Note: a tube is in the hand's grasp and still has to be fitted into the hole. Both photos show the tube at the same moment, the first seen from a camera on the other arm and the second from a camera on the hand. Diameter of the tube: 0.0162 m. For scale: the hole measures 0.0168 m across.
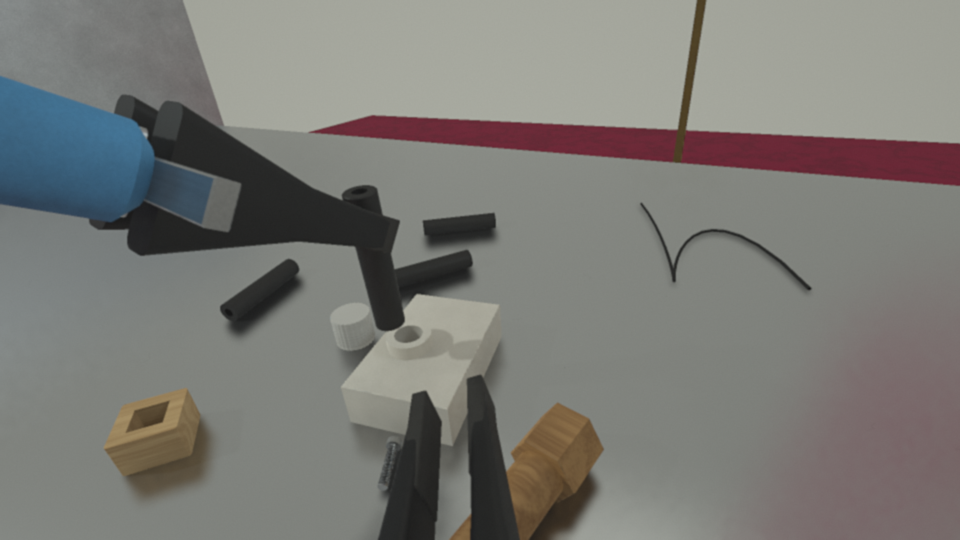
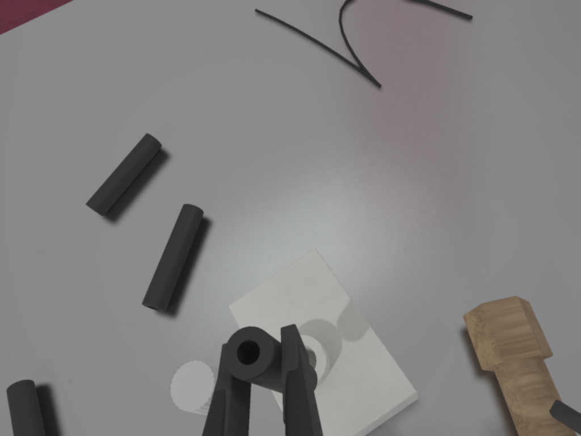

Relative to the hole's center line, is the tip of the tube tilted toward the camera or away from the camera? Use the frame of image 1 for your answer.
away
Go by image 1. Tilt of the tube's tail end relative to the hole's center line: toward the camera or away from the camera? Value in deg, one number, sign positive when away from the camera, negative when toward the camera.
-3.3
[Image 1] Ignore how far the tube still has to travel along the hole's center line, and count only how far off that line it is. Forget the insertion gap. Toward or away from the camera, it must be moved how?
Away from the camera
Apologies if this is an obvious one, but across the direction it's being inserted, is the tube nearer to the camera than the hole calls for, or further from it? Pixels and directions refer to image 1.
nearer
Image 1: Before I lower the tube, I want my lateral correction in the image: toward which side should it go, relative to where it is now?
The right.
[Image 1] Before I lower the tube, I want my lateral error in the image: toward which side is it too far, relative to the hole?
The left.
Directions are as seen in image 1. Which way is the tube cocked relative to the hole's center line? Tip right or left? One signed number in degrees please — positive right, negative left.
1.7
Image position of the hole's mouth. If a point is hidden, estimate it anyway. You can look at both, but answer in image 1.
(408, 333)
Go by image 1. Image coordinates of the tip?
(390, 321)
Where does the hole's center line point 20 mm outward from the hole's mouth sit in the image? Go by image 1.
(403, 305)
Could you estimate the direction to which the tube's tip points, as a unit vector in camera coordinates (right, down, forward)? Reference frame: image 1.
[0.08, 0.84, 0.53]
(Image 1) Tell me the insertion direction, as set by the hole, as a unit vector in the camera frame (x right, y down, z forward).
[0.06, 0.88, 0.48]
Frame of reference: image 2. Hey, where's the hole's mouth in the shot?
(300, 361)
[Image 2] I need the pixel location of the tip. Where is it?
(300, 379)
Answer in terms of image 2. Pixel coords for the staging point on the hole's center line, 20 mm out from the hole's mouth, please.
(289, 352)
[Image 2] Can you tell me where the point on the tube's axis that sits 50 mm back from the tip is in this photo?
(271, 364)
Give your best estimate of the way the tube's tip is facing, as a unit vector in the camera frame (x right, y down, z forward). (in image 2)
[0.23, 0.43, 0.87]
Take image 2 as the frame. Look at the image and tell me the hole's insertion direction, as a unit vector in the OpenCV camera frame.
[0.27, 0.47, 0.84]
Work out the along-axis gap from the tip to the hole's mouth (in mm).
17.1 mm
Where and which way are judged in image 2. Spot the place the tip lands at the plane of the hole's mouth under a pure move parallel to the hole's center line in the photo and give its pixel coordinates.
(308, 385)
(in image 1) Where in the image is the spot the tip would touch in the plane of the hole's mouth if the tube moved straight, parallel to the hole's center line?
(395, 346)
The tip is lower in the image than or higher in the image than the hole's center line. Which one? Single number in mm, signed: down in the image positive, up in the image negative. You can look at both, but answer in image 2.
11.7
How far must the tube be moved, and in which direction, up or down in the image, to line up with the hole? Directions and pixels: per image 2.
11.7 mm up
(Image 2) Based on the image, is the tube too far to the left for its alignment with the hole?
No
